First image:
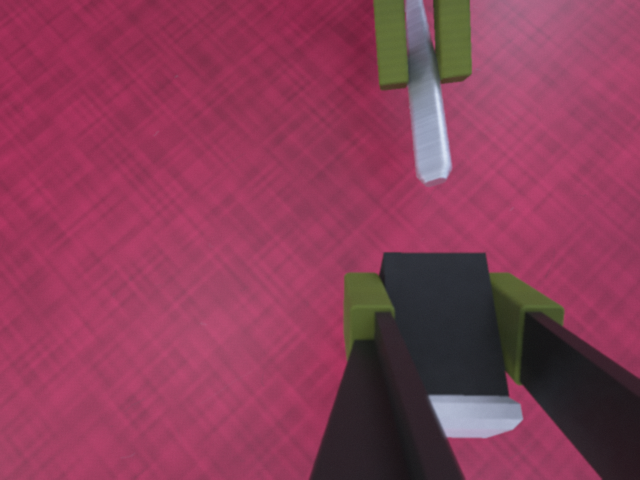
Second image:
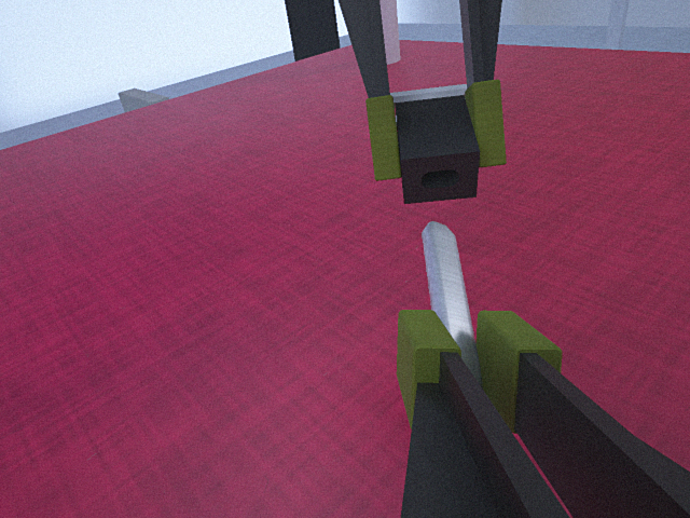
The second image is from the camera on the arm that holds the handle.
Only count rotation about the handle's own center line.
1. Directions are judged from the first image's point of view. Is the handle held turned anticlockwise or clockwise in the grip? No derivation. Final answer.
Anticlockwise
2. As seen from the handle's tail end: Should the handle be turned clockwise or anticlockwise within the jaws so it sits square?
Anticlockwise
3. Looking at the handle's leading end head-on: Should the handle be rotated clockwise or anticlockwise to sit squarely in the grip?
Clockwise
